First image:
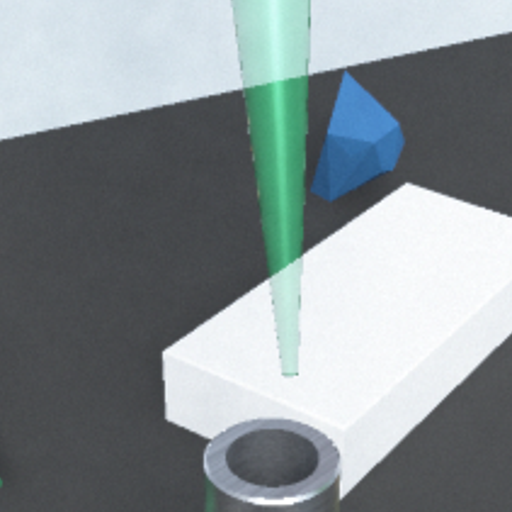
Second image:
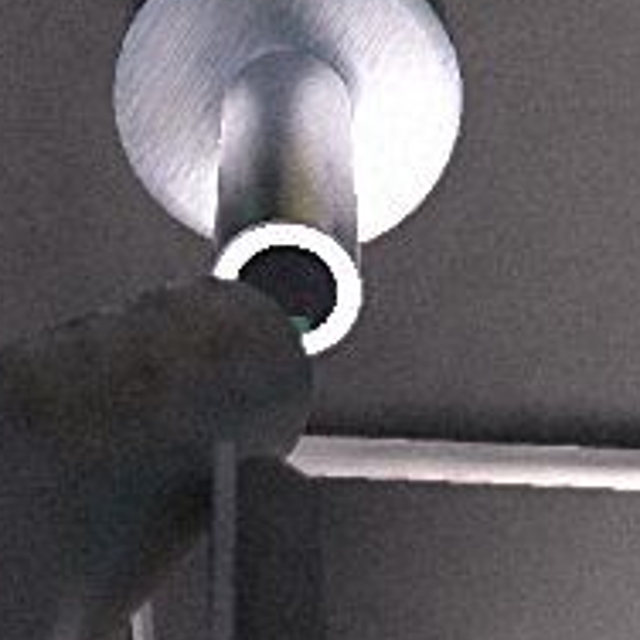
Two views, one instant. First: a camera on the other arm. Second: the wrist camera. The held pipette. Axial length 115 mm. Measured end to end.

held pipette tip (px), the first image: (290, 375)
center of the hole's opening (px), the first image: (272, 457)
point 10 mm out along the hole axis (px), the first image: (273, 388)
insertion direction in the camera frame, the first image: [-0.07, 0.77, 0.64]
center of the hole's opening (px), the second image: (285, 291)
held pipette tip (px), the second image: (299, 325)
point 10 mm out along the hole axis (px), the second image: (285, 341)
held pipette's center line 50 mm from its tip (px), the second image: (200, 389)
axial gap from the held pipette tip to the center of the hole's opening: 10.6 mm
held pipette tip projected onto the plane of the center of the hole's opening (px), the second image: (299, 272)
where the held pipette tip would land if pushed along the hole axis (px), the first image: (288, 447)
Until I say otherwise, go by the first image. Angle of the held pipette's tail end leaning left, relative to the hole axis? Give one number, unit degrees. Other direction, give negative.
4
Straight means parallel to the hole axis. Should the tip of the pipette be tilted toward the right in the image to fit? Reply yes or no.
no
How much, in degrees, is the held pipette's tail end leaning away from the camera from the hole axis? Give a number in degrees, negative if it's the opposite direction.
26
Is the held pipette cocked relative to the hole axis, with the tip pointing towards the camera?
yes
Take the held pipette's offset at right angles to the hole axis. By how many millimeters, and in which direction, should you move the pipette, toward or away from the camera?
1.9 mm toward the camera
